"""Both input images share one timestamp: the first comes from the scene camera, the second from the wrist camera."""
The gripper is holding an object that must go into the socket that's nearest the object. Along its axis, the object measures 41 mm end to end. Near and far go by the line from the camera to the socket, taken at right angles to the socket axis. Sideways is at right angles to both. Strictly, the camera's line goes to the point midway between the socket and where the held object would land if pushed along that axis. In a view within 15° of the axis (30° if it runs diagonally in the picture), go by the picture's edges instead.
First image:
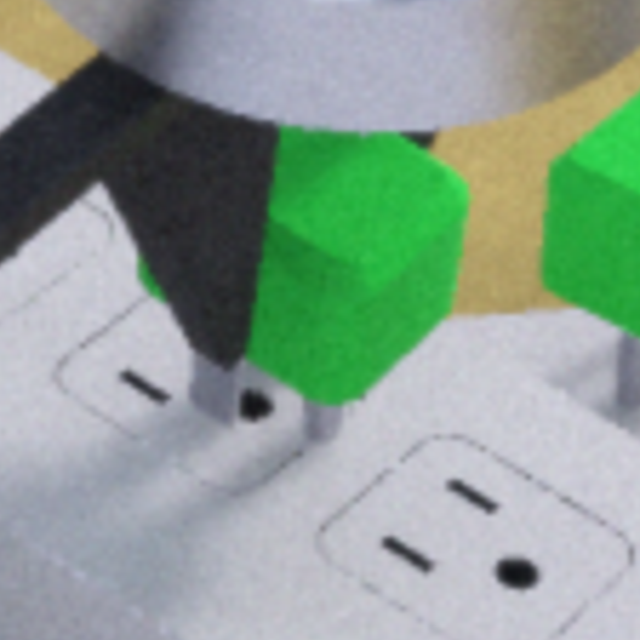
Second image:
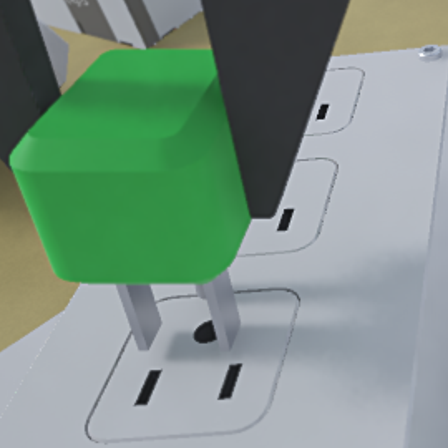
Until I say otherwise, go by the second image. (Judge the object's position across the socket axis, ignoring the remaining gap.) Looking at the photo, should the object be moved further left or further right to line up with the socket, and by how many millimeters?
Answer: Further left, 2.9 mm
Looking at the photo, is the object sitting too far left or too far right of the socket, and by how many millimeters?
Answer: Too far right, 2.9 mm
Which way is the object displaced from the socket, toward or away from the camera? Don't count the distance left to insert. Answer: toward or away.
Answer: away
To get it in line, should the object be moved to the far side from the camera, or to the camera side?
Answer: To the camera side, 8.4 mm.
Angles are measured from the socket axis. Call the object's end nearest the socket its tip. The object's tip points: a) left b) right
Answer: a
